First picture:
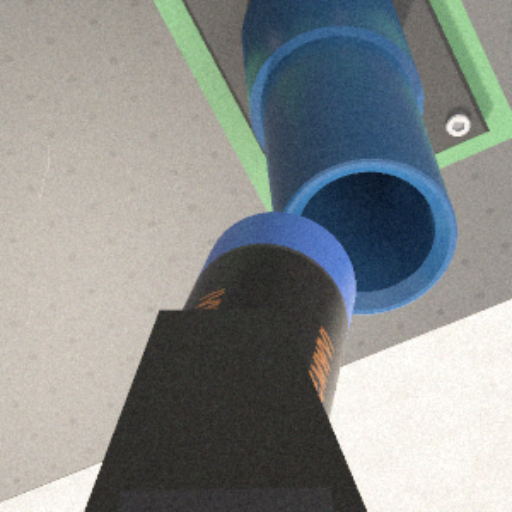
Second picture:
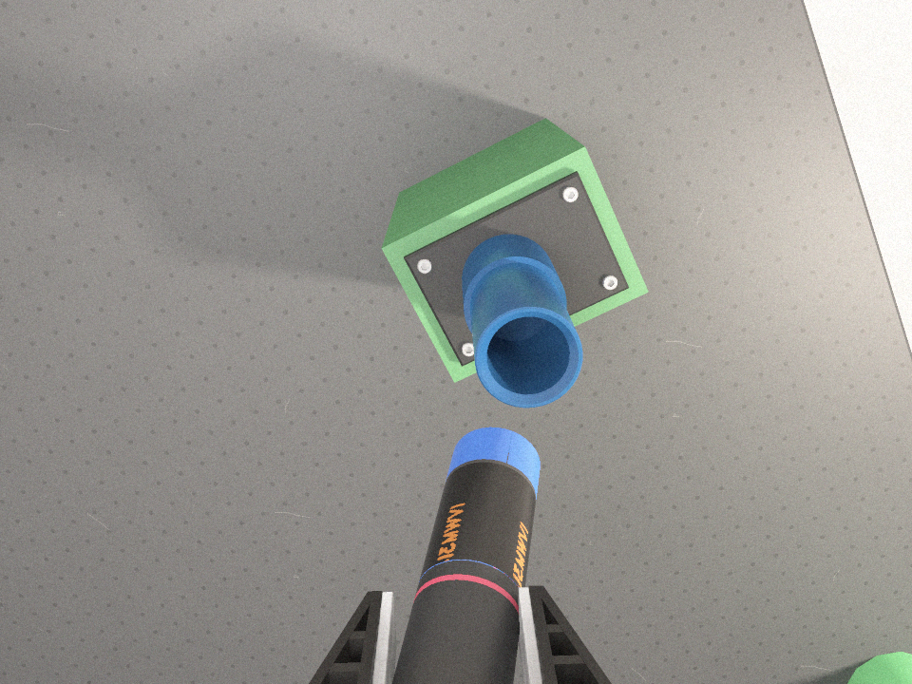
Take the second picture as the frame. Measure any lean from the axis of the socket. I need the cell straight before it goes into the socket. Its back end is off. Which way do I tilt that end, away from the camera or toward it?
Toward the camera.

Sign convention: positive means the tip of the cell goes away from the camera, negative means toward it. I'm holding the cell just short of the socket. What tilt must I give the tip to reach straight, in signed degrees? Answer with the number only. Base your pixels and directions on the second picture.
10.1

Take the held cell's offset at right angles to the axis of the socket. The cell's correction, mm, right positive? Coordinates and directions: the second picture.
13 mm

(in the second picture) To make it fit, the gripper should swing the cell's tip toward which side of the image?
Left

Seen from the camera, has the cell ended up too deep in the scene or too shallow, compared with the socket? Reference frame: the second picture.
Too deep
